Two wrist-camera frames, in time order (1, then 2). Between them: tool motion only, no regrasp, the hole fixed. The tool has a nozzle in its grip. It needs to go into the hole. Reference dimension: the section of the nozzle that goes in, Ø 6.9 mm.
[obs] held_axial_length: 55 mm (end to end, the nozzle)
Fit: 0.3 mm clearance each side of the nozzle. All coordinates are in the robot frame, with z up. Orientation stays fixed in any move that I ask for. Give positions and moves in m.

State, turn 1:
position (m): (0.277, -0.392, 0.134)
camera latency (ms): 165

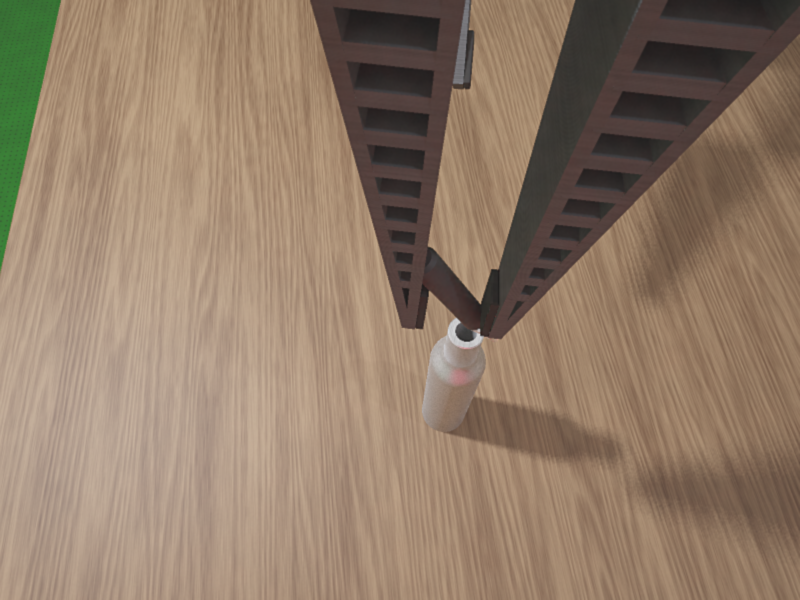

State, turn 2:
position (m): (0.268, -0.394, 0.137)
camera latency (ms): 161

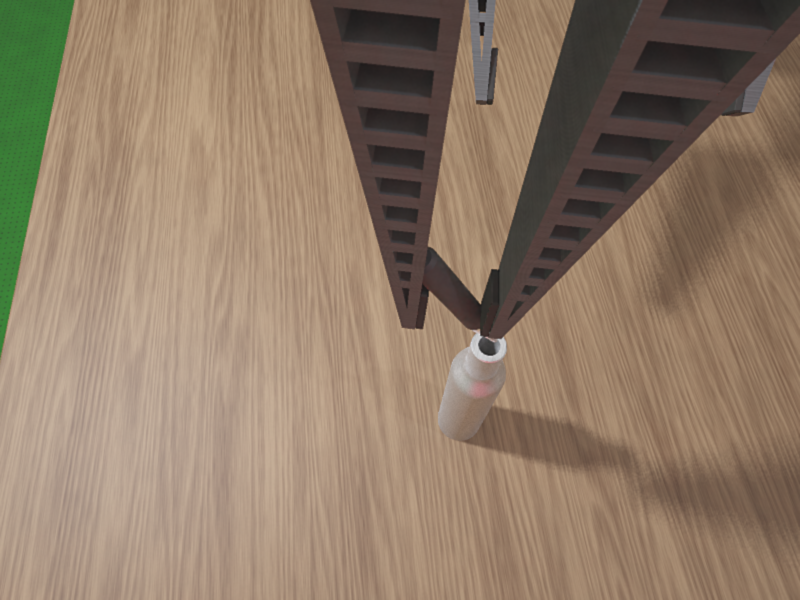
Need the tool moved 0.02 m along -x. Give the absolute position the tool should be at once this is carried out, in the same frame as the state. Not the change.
(0.248, -0.394, 0.137)
